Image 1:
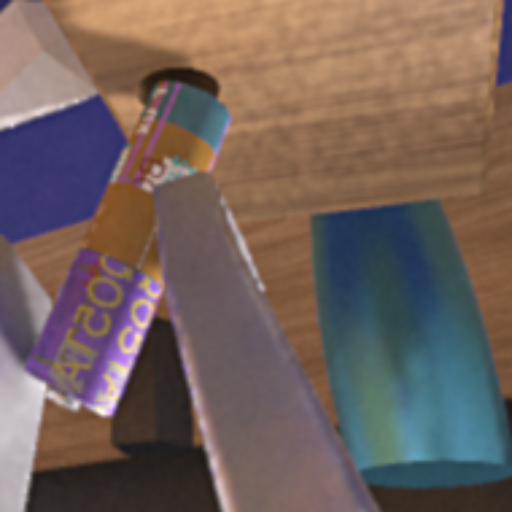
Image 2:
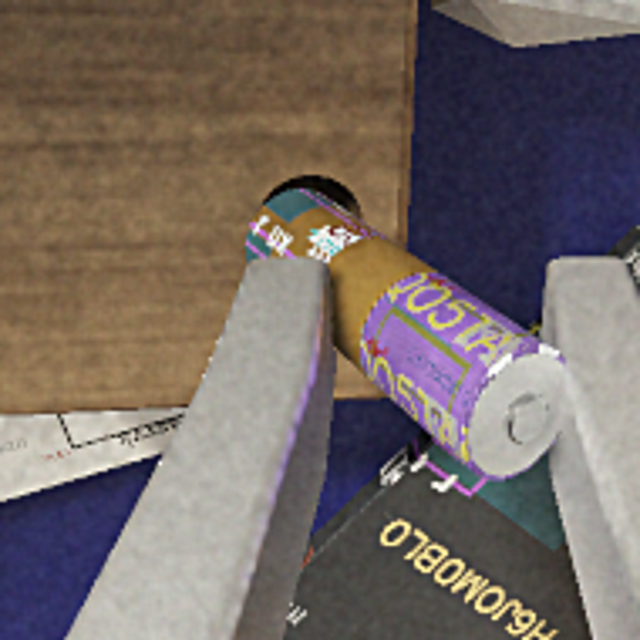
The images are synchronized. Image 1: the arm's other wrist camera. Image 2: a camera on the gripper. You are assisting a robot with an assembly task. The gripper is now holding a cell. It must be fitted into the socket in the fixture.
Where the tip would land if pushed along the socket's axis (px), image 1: (191, 87)
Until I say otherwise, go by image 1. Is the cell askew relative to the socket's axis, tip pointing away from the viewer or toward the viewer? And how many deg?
Toward, 9.7°
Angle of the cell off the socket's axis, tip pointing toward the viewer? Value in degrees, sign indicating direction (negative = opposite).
9.7
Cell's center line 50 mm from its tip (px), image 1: (65, 394)
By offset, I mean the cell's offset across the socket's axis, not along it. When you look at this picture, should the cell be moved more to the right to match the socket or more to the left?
left
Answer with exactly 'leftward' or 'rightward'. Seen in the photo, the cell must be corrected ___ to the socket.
leftward
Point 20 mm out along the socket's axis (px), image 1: (182, 195)
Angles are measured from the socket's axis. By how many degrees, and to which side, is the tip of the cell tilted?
24.7° to the right
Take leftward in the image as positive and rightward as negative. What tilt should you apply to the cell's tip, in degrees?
24.7°
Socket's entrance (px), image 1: (177, 91)
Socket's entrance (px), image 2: (310, 223)
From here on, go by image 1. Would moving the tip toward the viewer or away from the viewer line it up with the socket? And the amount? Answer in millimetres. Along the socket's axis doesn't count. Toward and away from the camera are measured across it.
Away, 1 mm
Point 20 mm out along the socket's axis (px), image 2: (314, 296)
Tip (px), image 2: (291, 237)
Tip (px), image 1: (192, 102)
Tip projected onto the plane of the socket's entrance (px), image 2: (291, 227)
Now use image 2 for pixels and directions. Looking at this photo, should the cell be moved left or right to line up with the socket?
It should be moved right.
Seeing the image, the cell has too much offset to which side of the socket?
The left
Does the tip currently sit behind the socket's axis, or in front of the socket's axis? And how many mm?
0 mm
